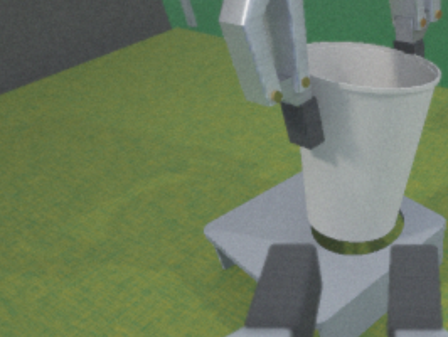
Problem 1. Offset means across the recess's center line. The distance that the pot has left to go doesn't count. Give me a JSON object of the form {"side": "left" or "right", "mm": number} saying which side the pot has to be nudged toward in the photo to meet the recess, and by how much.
{"side": "right", "mm": 3}
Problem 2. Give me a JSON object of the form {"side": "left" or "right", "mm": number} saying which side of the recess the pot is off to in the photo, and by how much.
{"side": "left", "mm": 3}
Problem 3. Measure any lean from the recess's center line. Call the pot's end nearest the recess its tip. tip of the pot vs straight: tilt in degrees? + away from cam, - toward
-5.8°
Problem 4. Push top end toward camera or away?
toward
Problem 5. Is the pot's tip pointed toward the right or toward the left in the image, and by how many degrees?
Toward the left, 10.2°
